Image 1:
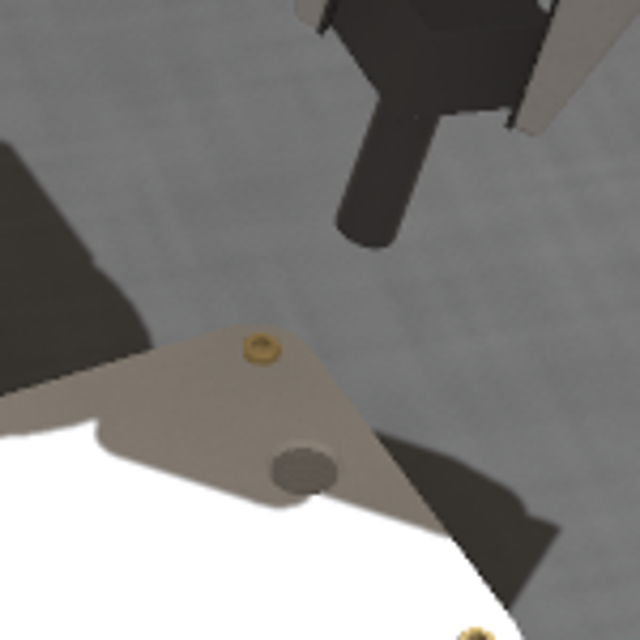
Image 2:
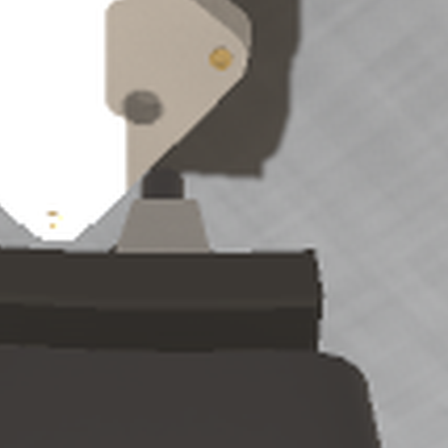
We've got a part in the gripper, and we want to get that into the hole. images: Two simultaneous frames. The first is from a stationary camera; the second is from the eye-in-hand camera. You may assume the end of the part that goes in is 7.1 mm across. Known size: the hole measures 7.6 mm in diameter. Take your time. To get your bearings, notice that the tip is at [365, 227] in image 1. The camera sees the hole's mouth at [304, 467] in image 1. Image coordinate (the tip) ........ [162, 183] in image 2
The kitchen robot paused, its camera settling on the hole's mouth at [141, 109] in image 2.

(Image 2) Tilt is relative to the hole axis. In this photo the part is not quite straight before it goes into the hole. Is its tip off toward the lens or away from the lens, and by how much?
Toward the lens, 9°

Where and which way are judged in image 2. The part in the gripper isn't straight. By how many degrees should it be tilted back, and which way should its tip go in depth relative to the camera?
9°, tip away from the camera

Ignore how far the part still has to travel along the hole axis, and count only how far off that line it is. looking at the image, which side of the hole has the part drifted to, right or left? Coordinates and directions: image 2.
right

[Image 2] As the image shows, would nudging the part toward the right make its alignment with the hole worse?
Yes

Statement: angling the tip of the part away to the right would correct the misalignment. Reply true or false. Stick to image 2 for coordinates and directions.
true

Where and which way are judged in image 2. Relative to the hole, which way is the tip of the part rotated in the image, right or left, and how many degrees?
Left, 10 degrees
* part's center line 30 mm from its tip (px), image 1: [443, 14]
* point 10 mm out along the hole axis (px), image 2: [133, 127]
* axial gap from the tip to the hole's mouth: 29.3 mm
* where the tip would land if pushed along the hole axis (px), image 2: [183, 123]
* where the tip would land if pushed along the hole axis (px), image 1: [354, 429]
